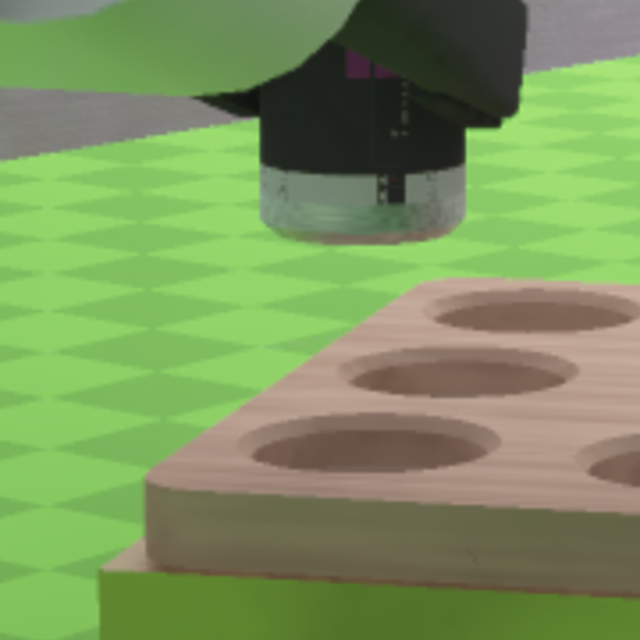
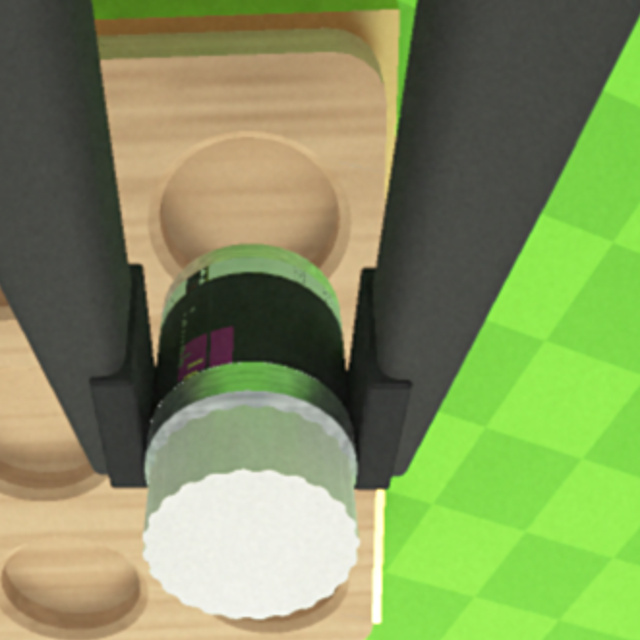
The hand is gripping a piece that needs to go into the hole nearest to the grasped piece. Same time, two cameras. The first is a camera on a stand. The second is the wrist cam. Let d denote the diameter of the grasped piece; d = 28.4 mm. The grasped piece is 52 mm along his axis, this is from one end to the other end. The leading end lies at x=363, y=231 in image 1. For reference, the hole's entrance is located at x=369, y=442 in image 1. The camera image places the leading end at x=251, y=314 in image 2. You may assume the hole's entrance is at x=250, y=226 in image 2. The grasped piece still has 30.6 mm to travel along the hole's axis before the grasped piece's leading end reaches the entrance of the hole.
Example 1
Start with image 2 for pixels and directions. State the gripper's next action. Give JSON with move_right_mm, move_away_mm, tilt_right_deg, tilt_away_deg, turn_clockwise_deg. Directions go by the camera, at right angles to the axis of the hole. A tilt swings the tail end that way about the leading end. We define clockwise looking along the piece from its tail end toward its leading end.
{"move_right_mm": -0.5, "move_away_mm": 1.4, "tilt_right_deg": 0, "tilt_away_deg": -1, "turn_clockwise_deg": 0}
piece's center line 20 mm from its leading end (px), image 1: x=363, y=89
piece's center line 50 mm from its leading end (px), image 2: x=251, y=538
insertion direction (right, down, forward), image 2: [-0.03, -0.65, 0.76]
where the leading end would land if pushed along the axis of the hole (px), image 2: x=252, y=220
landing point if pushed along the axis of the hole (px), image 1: x=363, y=444
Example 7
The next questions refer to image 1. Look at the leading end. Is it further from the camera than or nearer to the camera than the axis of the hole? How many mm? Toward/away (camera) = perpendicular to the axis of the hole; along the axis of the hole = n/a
nearer, 1.1 mm
